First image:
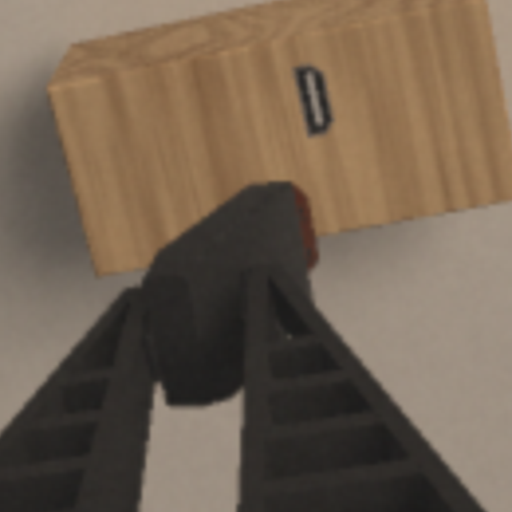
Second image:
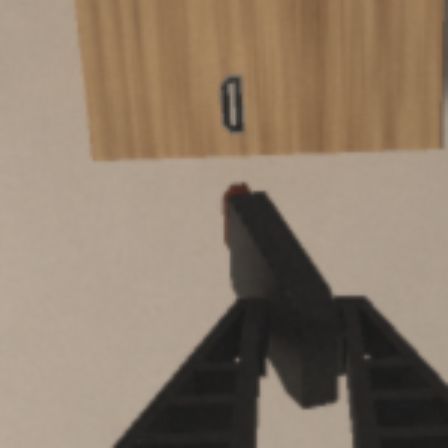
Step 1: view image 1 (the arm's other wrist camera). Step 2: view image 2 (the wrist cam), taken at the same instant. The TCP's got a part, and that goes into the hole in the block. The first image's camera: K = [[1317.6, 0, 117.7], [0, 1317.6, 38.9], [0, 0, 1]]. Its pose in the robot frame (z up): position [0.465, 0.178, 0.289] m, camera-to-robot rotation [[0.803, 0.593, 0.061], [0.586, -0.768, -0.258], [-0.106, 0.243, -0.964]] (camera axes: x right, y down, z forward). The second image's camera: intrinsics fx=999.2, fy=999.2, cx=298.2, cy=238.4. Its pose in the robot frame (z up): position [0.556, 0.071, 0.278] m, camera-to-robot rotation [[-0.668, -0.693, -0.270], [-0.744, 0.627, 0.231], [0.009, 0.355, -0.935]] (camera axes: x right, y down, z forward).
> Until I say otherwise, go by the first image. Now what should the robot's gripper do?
Tilt the part's rear end 18° right and 7° to the far side, pivoting on its leading end. Move the part 4.7 mm right and 3.2 mm to the far side. Then push it straight in.

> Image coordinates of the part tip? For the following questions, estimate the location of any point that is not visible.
(300, 228)

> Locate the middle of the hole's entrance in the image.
(314, 100)

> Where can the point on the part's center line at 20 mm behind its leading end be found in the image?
(256, 268)

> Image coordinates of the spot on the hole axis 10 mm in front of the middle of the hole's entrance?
(316, 114)

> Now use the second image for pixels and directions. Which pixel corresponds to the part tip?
(234, 216)

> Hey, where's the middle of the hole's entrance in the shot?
(232, 104)

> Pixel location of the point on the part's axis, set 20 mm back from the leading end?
(265, 268)

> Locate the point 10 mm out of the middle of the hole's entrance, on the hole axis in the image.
(230, 114)

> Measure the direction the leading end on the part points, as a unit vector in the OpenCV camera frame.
[-0.32, -0.46, 0.83]

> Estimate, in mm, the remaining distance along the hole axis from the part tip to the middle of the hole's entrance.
Can't tell exactly at this size: probably 56 to 84 mm. A closer look would settle it.

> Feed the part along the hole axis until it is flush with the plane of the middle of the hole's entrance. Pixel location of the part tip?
(249, 118)

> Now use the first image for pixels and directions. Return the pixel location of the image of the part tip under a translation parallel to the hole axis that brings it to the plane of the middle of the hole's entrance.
(290, 87)

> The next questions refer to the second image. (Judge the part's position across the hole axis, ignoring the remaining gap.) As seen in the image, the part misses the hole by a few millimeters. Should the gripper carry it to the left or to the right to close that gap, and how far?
To the left, 4.4 mm

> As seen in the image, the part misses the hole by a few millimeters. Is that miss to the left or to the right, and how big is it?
To the right, 4.4 mm
